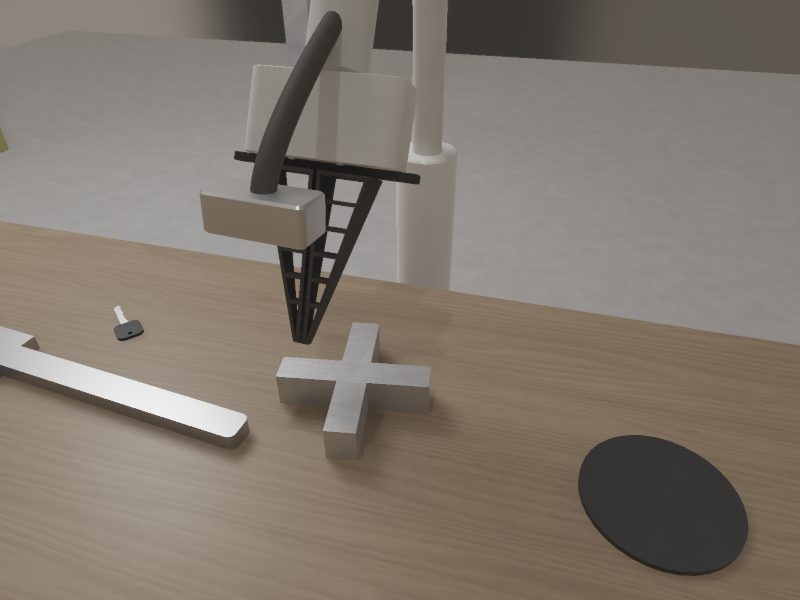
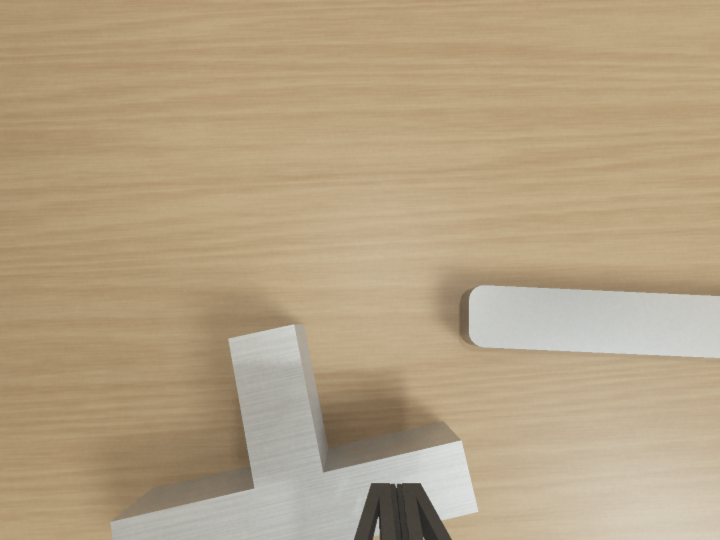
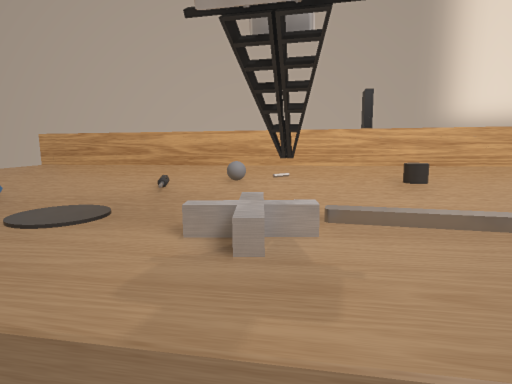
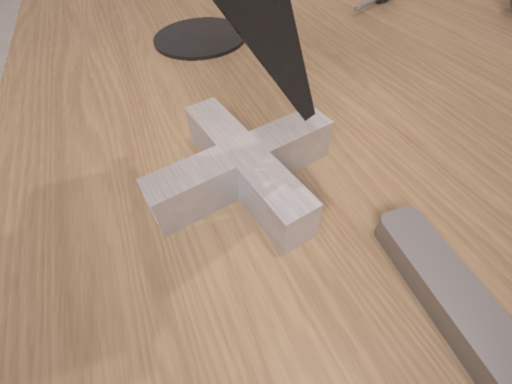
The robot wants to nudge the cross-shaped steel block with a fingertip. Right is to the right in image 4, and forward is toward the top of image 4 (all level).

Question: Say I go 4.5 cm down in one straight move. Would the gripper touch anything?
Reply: Yes
